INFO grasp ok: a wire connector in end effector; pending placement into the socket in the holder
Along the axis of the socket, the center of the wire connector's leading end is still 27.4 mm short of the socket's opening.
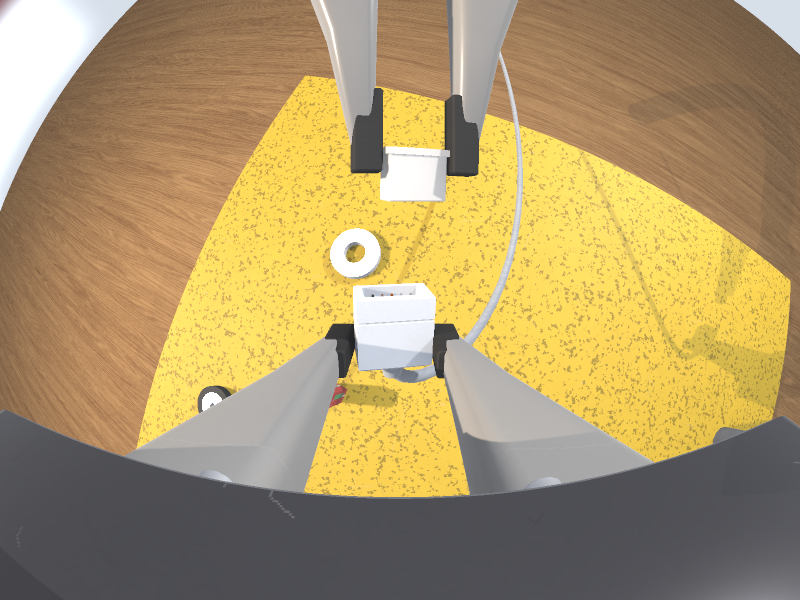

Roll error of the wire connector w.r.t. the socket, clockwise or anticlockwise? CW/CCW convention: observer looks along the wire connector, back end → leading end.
anticlockwise

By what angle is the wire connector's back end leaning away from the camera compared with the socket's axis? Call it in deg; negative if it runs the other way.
0.0

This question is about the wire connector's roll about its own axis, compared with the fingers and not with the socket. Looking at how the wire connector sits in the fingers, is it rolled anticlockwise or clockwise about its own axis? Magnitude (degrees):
anticlockwise, 9.6°

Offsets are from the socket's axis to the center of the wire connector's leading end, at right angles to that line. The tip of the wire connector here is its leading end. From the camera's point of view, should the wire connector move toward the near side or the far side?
Toward the near side.

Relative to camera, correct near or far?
Near

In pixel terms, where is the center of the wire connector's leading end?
(412, 200)

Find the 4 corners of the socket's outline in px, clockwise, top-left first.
(361, 287), (418, 285), (425, 294), (364, 297)

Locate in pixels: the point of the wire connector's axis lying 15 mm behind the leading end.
(413, 150)

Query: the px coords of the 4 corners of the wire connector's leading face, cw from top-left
(379, 199), (433, 199), (446, 201), (388, 201)

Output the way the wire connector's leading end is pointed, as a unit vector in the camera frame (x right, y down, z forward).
[-0.02, 0.94, 0.35]

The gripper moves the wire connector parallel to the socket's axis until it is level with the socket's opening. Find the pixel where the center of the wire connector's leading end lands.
(410, 288)

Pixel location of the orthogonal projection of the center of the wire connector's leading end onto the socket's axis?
(394, 200)

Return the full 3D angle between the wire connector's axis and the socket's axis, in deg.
0.0°
